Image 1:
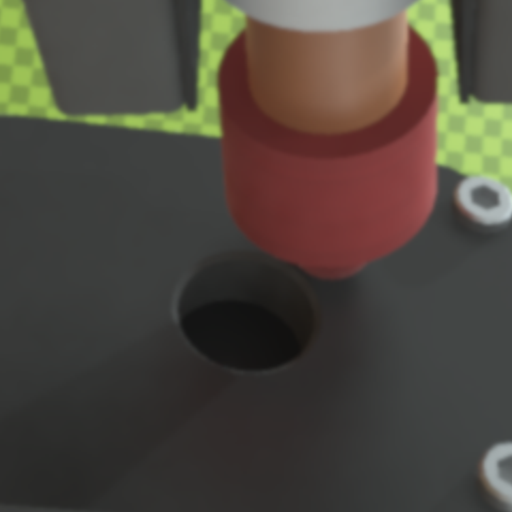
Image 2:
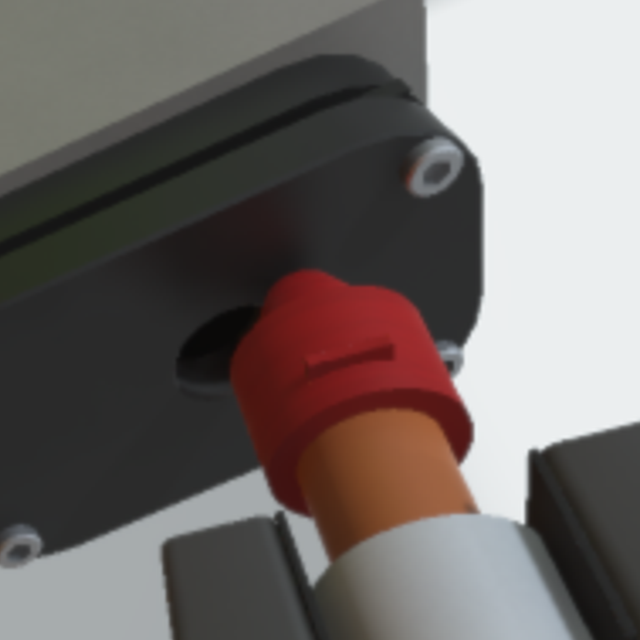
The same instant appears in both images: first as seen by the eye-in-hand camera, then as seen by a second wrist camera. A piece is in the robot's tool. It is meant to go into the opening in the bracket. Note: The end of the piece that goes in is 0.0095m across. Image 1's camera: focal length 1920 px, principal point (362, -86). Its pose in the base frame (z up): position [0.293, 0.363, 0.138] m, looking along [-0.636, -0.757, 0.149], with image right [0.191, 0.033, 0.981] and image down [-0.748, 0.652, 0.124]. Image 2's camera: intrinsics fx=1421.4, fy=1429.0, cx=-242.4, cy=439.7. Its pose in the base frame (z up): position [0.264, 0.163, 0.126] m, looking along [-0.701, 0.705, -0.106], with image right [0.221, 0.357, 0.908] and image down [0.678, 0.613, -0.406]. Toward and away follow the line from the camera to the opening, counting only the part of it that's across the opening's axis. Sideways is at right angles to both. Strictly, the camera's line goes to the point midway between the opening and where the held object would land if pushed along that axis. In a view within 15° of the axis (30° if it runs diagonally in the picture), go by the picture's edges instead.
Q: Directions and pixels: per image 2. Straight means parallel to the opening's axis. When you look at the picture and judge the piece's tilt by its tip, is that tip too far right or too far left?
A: The tip is too far right.

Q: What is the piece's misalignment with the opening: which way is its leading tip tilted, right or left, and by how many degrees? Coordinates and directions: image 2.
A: Right, 11 degrees

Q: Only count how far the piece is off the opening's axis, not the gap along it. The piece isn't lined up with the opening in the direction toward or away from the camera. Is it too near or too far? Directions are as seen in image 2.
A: Too near
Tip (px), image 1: (332, 248)
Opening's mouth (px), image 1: (247, 310)
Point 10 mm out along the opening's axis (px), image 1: (267, 227)
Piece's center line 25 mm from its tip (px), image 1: (326, 21)
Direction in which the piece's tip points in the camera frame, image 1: [0.01, 0.76, 0.65]
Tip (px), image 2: (299, 295)
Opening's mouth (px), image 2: (231, 354)
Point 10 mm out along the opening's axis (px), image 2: (281, 424)
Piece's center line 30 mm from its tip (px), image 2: (413, 560)
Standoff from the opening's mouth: 0.2 cm
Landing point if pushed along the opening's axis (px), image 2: (290, 284)
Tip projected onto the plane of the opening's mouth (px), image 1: (328, 261)

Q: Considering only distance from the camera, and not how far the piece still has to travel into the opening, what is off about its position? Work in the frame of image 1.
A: It is too far from the camera
